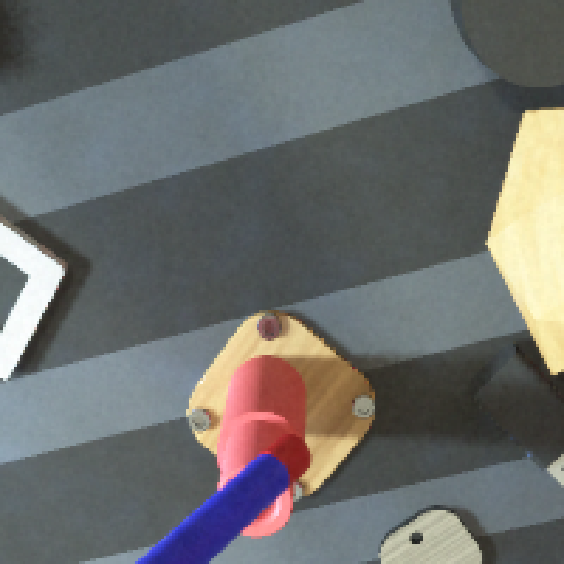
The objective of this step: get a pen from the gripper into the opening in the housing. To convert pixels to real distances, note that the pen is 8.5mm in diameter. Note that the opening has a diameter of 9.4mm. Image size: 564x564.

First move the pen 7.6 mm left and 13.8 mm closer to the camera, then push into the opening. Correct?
Not yet. That move goes the wrong way. Swing the pen's back end 28° right and 10° closer to the camera, pivoting on its leading end. Shift the pen 7.6 mm left and 13.8 mm farther from the camera. Then guide it straight in.
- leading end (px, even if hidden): (295, 451)
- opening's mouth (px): (255, 502)
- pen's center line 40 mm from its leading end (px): (184, 552)
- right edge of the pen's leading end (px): (309, 457)
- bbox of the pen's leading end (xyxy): [282, 436, 309, 466]
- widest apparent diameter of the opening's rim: 44 px
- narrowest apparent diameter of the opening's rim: 40 px
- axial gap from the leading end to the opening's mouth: 4.1 mm
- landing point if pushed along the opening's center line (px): (296, 443)
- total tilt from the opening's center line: 30°
